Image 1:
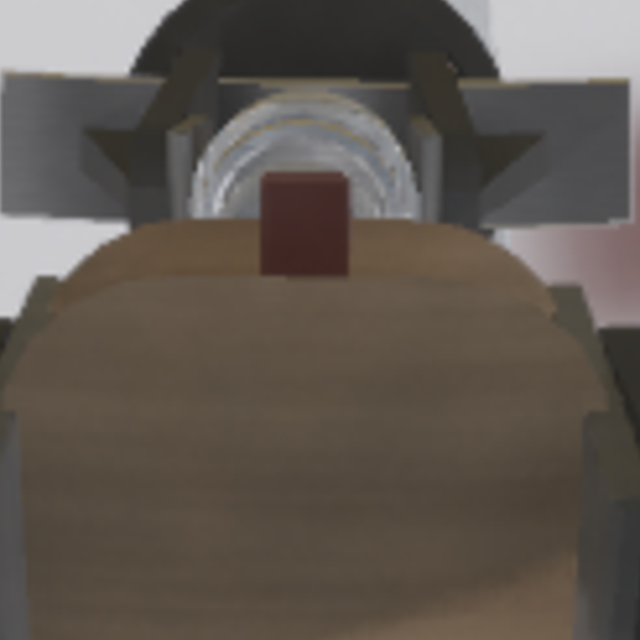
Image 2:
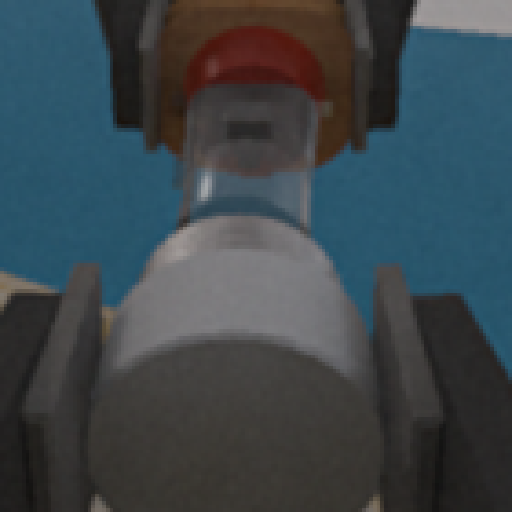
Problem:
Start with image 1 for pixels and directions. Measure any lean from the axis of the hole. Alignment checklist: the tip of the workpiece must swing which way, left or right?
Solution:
right
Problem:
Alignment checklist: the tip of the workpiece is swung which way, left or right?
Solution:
left
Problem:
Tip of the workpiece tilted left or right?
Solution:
Left
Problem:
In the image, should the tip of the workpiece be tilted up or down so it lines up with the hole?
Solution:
down
